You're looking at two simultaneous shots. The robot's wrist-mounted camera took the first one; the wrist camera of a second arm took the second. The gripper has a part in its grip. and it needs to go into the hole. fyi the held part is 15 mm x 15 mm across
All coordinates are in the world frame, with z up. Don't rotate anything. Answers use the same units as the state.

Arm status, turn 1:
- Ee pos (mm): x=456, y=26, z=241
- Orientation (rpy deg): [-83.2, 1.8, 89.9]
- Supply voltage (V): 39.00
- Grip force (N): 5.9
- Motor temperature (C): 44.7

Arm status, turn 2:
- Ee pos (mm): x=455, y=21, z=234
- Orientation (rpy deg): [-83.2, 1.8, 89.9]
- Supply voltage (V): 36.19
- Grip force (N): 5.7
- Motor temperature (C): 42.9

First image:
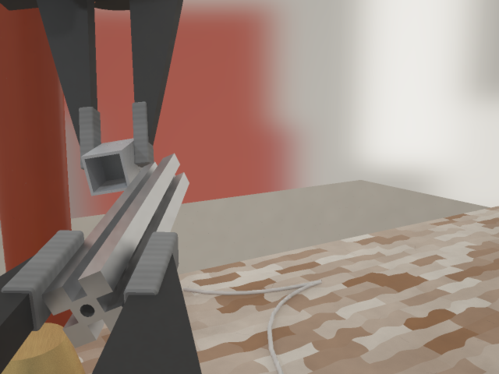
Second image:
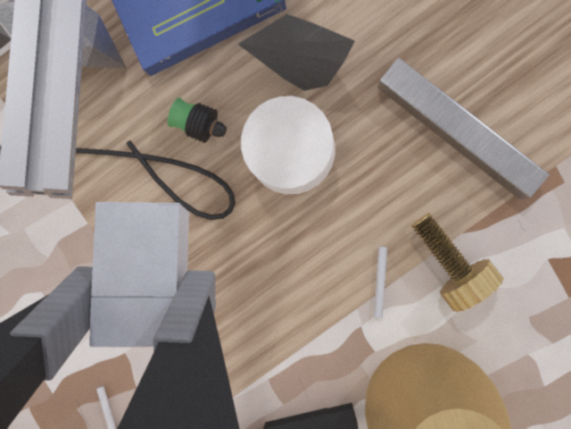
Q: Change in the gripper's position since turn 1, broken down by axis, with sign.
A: x=-1, y=-5, z=-7
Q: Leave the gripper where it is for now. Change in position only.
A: x=0, y=0, z=0
